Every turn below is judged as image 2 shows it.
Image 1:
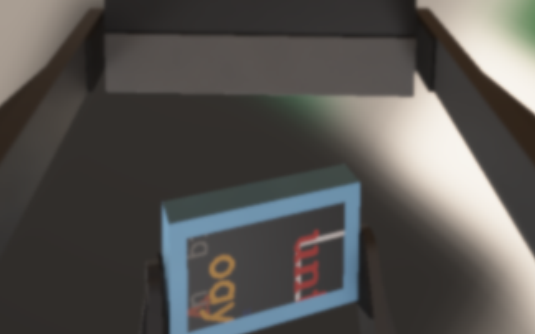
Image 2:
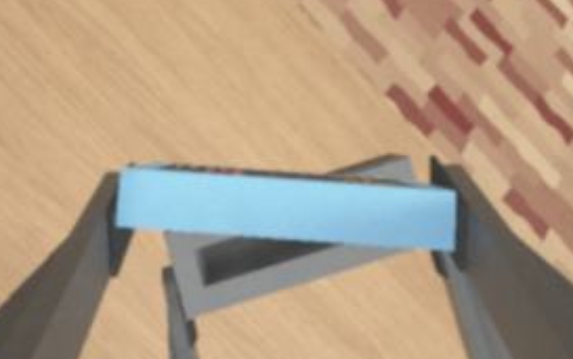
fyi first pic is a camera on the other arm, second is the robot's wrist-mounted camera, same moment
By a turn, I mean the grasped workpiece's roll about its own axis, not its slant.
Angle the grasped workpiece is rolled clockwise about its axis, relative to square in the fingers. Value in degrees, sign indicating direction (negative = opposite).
5
